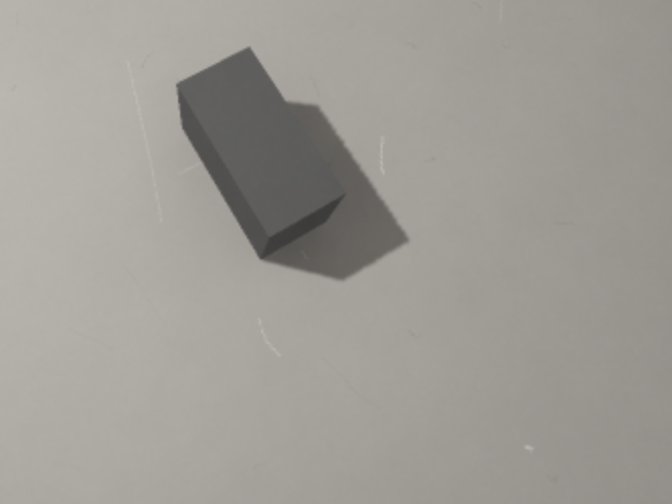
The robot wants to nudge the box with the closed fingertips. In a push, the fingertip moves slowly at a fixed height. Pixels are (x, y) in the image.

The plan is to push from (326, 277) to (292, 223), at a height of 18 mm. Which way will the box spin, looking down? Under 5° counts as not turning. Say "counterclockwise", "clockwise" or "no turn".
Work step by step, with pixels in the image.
In the image, it goes mostly up.
The center of mass is at (255, 156). Projected to the push's height, it's at (254, 162).
The push's line passes through the center of mass.
Pushing up, through the center of mass, slides it with almost no turn.
Answer: no turn
